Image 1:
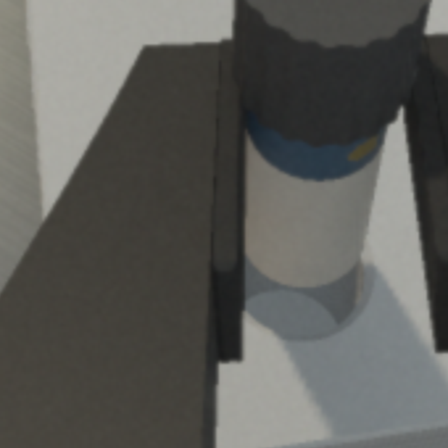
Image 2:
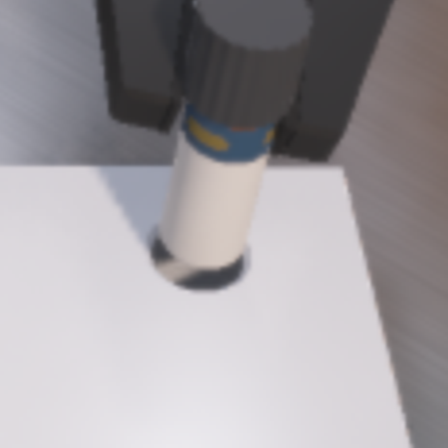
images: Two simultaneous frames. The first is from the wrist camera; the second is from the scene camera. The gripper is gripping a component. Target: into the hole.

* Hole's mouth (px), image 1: (298,267)
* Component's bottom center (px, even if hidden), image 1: (302,232)
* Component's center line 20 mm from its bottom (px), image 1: (316,119)
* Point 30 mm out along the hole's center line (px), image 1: (333,96)
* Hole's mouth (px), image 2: (198,252)
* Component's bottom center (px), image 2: (201,239)
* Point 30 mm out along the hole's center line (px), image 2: (227,91)
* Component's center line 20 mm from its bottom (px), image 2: (226,133)
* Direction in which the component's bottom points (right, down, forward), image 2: [-0.14, 0.81, 0.57]
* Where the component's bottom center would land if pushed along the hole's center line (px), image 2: (197,260)
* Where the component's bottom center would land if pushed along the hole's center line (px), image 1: (298,252)
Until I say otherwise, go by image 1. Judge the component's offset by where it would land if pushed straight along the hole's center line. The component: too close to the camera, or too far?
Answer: Too far
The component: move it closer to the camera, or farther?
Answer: Closer
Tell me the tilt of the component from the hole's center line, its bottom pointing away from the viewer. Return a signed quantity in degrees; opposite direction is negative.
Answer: 1
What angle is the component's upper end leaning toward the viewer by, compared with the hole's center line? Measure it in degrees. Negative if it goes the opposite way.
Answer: 1
